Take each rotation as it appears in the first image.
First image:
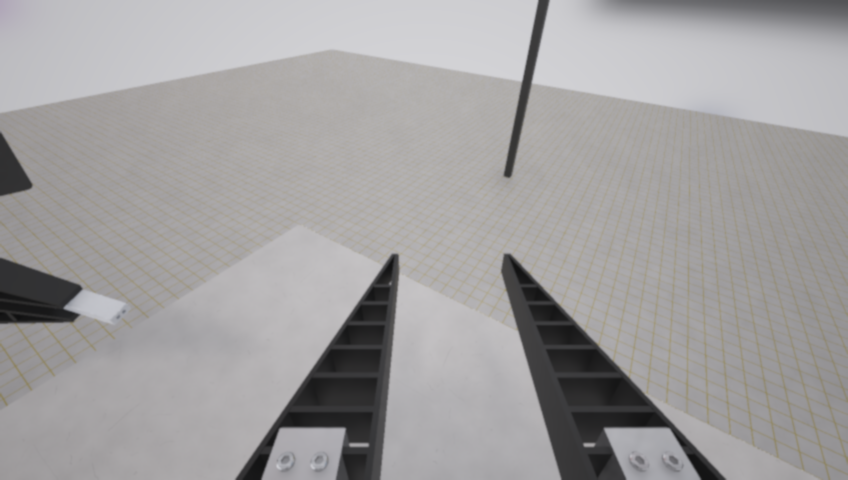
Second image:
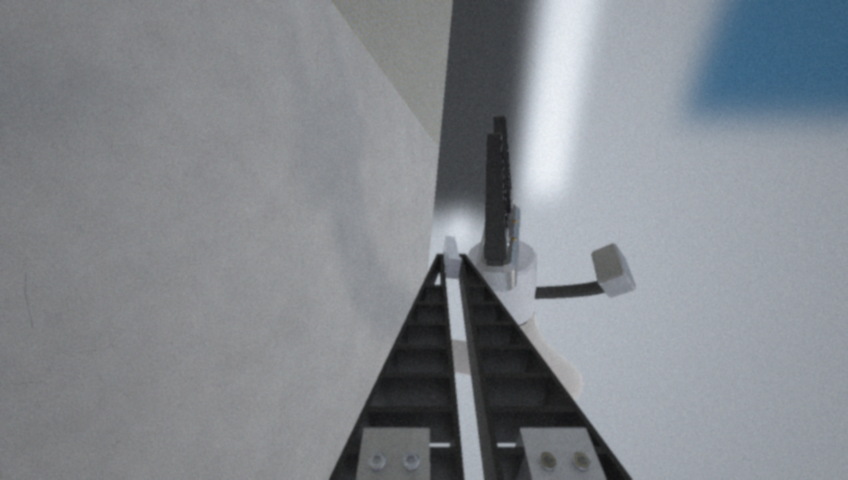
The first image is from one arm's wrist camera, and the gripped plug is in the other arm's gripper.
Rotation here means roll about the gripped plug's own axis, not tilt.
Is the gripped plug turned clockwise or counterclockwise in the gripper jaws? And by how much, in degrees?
counterclockwise, 7°
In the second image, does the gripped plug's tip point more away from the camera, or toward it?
away
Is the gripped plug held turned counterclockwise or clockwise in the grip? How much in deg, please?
counterclockwise, 7°
